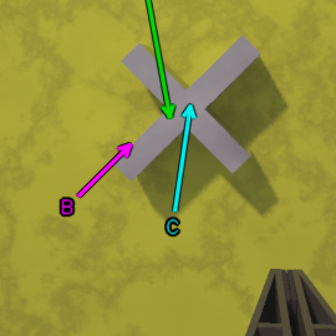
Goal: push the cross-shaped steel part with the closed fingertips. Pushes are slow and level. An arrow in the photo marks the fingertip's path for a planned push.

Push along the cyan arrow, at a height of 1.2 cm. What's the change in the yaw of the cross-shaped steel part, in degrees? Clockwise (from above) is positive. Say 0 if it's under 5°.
0
